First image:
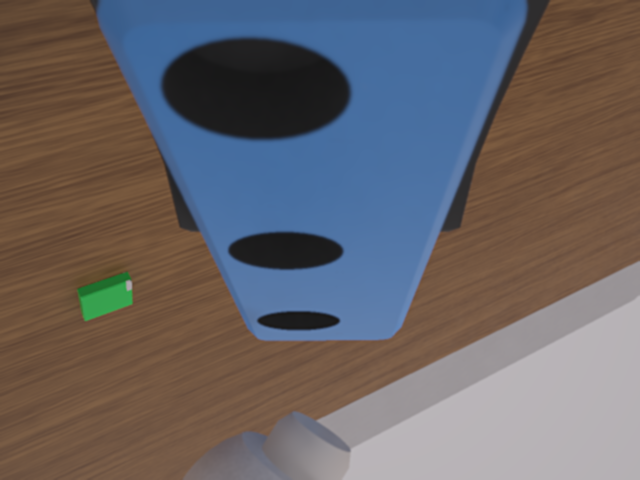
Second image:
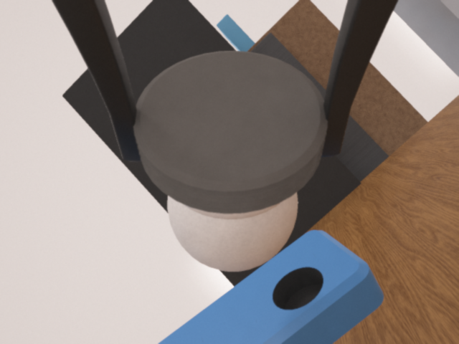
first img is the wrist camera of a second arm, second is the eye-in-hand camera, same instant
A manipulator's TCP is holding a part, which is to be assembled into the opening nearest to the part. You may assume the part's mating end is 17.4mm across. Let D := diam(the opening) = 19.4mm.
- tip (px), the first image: (321, 431)
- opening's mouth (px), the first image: (298, 321)
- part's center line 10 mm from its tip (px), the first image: (295, 472)
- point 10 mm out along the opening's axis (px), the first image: (298, 364)
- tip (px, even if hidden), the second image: (233, 245)
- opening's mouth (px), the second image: (297, 287)
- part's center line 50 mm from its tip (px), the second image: (231, 146)
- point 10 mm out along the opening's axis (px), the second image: (284, 267)
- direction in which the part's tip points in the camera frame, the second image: [0.02, 0.61, 0.79]
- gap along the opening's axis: 0.026 m
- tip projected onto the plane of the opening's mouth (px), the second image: (268, 297)
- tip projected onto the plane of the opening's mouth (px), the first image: (320, 310)

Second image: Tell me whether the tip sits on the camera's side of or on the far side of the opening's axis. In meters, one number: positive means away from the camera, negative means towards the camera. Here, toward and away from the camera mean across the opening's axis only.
0.004

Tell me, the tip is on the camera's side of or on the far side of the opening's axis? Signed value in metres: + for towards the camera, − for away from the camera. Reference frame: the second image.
-0.004

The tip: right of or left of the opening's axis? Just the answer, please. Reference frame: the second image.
left

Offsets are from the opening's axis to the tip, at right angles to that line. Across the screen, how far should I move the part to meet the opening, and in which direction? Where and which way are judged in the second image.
10 mm to the right

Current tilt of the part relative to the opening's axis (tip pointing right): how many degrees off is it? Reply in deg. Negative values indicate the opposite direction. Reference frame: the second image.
-17

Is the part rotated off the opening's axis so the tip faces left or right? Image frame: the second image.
left

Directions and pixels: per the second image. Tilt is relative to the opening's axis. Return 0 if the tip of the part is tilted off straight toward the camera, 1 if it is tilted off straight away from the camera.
1

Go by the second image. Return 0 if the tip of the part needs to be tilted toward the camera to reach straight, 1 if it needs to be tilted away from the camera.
0

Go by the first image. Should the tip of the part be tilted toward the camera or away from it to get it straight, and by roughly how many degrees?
Away from the camera, 17°

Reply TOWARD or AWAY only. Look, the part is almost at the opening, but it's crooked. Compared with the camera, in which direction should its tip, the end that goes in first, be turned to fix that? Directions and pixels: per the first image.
AWAY
